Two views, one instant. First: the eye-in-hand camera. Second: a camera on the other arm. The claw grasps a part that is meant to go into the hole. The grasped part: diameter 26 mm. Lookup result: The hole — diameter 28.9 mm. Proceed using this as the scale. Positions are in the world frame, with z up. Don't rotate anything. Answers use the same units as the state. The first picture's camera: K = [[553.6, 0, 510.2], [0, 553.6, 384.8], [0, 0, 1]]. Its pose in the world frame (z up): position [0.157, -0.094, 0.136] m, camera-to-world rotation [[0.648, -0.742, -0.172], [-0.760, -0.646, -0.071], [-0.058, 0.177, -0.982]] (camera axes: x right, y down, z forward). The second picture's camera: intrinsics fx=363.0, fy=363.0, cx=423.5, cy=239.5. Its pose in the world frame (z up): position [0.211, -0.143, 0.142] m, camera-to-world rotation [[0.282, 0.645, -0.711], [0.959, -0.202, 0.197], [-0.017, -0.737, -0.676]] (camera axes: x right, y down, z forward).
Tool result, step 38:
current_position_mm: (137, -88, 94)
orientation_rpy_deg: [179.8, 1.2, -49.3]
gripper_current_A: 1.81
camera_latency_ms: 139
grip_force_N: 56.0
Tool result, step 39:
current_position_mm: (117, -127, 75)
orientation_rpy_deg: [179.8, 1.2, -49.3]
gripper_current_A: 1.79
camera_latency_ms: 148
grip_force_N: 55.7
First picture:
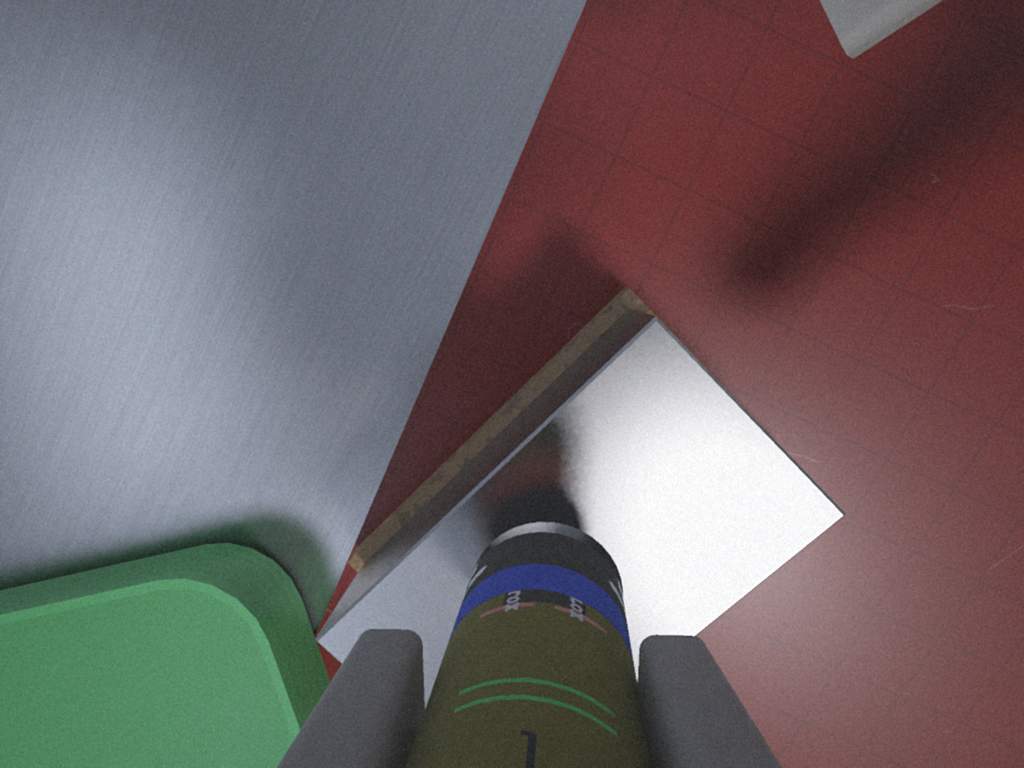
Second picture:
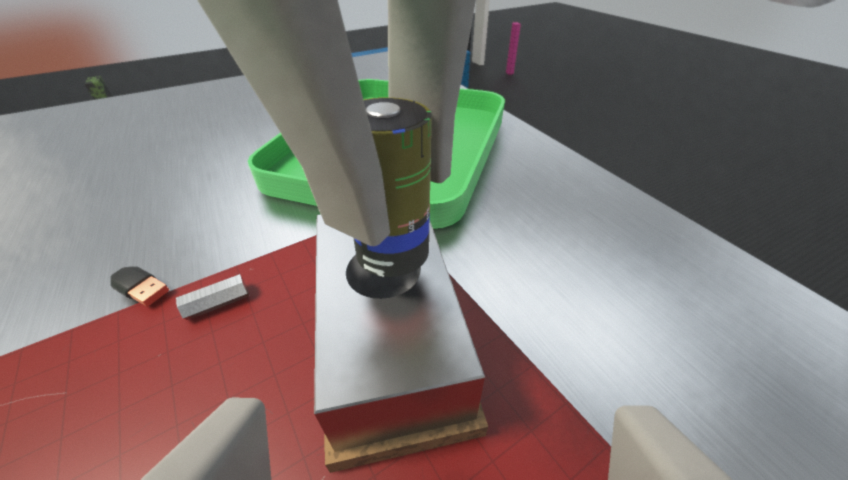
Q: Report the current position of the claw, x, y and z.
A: (117, -127, 75)
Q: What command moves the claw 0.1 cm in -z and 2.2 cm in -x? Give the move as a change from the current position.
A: (-22, 0, -1)
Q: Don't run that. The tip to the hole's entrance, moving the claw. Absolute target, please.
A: (113, -131, 63)
